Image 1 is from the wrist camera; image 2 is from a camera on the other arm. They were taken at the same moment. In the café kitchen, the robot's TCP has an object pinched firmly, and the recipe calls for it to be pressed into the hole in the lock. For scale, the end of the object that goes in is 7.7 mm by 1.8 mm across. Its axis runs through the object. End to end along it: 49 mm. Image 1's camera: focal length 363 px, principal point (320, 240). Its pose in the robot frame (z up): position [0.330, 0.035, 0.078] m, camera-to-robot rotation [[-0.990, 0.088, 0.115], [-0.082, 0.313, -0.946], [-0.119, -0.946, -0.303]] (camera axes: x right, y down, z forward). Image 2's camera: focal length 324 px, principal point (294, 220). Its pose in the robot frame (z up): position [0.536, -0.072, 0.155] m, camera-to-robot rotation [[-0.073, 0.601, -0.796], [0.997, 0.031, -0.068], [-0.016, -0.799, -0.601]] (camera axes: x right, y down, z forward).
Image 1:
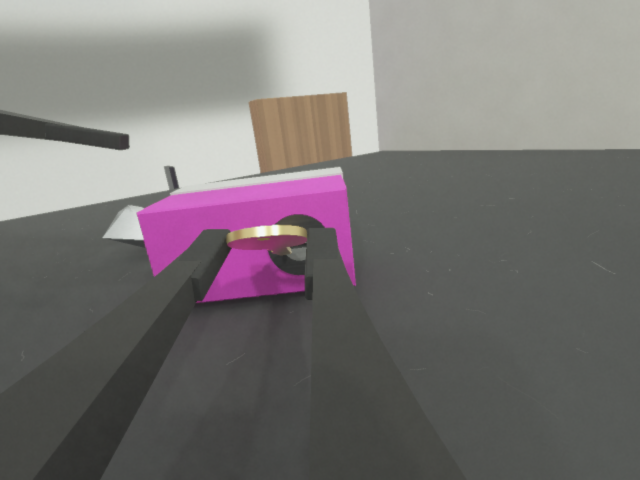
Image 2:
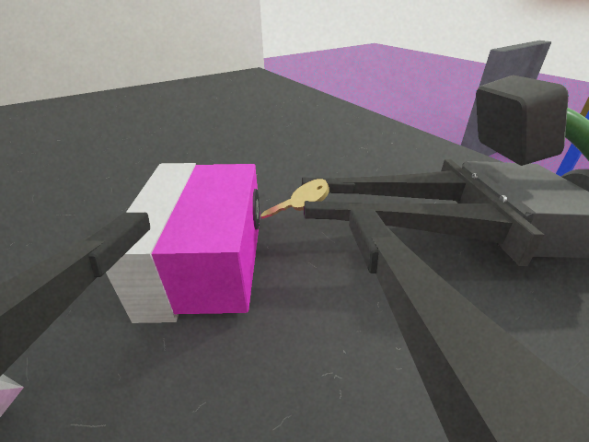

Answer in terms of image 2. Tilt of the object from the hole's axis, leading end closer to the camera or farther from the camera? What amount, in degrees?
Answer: farther, 16.1°

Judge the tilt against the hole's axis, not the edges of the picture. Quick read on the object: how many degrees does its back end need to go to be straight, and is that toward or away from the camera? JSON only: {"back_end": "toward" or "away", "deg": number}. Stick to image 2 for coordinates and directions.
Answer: {"back_end": "away", "deg": 16.1}

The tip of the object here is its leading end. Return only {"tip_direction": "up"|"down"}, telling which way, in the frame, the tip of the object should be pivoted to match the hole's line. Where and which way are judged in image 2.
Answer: {"tip_direction": "up"}

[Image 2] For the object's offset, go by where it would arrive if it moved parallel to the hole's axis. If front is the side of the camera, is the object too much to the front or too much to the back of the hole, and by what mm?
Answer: Too much to the front, 4.8 mm.

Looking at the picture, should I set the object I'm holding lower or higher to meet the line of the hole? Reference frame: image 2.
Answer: higher

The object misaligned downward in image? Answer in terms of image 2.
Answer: Yes

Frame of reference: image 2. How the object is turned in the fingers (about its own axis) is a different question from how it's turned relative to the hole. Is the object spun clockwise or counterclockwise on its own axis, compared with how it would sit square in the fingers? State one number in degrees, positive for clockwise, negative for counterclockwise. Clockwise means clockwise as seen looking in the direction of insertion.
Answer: -4.6
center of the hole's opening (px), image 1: (298, 245)
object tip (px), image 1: (283, 253)
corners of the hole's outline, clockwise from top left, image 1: (289, 244), (307, 242), (308, 247), (290, 249)
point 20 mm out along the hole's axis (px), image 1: (296, 262)
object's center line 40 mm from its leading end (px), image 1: (265, 236)
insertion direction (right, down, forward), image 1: [0.00, -0.30, 0.95]
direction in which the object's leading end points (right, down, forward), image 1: [0.04, 0.17, 0.99]
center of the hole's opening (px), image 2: (257, 209)
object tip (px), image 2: (261, 216)
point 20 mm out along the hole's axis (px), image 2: (286, 208)
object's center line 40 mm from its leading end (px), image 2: (315, 191)
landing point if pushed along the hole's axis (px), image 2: (256, 216)
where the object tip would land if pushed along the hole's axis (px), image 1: (283, 250)
